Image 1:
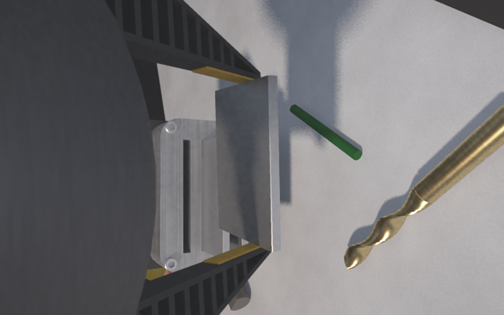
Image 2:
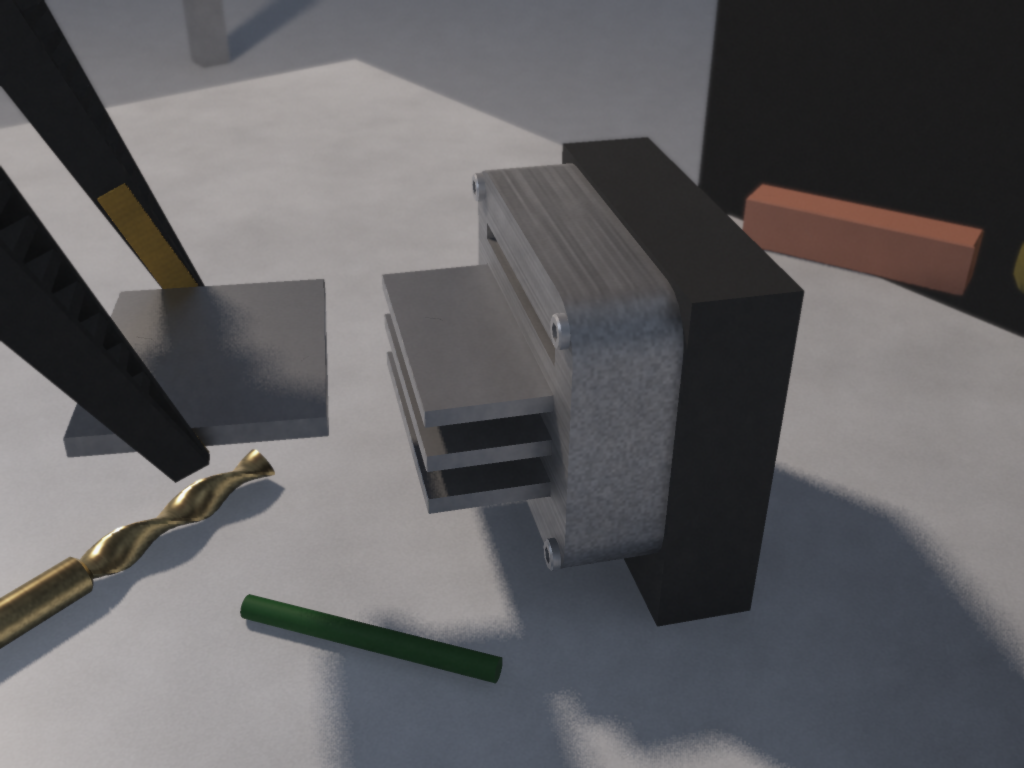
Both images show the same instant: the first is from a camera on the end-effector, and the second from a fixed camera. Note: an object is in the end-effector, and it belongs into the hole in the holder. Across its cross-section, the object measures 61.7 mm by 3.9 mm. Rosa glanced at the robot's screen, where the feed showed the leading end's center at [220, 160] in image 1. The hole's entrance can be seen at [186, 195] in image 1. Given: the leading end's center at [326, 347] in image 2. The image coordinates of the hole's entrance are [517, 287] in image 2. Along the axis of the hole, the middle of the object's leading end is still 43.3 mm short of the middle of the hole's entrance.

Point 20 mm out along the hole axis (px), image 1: [201, 197]
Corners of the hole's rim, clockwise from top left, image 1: [183, 139], [190, 139], [190, 252], [183, 253]
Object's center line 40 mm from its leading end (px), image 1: [269, 164]
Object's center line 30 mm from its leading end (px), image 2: [170, 359]
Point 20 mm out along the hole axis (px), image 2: [427, 296]
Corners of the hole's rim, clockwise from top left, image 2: [486, 222], [555, 348], [554, 366], [486, 238]
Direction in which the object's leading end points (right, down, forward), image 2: [0.99, -0.08, 0.14]
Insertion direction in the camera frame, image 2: [0.97, -0.12, 0.20]
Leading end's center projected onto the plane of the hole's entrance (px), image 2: [538, 324]
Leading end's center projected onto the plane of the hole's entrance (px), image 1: [186, 163]
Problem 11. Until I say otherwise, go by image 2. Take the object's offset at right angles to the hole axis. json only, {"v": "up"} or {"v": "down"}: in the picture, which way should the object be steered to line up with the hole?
{"v": "up"}
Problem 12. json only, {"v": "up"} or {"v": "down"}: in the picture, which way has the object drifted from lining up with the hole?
{"v": "down"}
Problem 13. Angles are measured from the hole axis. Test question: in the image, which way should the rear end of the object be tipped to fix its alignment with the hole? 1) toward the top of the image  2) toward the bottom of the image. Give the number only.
2
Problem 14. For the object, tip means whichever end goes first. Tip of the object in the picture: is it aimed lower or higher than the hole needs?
lower
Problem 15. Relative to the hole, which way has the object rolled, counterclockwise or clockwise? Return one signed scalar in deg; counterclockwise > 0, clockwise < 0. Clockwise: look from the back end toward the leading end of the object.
4
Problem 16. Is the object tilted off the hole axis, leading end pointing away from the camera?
No
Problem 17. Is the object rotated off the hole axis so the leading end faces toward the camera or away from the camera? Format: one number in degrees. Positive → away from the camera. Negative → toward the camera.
-4
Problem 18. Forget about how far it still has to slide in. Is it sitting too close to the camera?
Yes
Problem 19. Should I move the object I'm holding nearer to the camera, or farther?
I should move it farther.
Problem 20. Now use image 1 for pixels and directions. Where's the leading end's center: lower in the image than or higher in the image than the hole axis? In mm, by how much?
Higher, 18.0 mm
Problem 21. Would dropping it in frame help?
Yes
